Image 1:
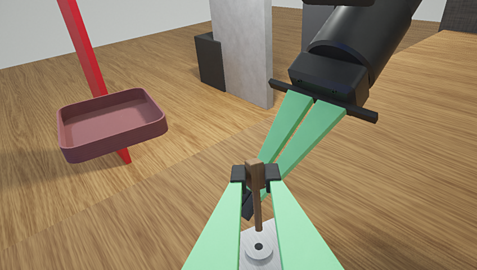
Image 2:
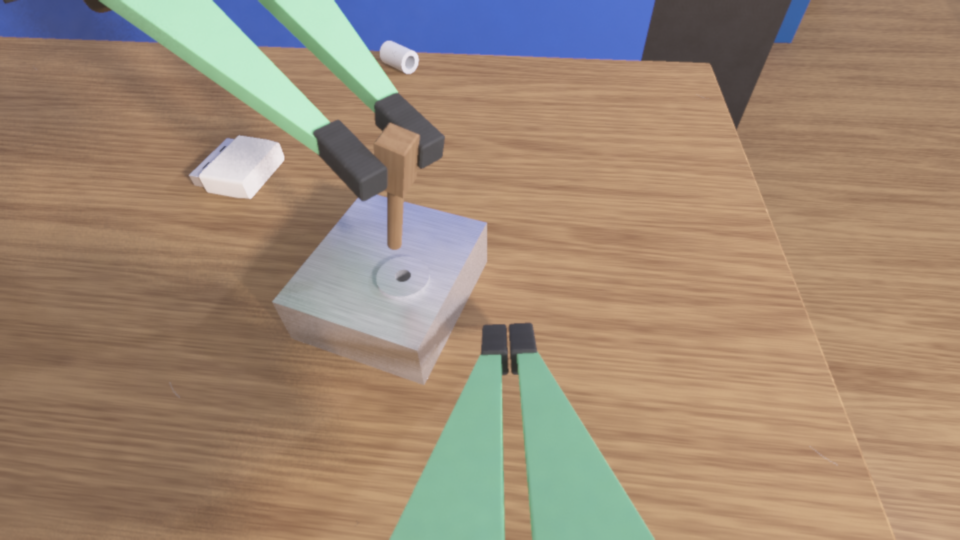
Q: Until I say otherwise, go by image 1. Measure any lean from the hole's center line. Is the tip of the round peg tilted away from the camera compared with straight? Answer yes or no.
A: no

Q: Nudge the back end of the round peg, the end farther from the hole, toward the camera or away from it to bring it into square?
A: Toward the camera

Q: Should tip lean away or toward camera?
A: away

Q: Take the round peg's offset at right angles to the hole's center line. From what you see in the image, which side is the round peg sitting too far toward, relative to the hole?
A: The right
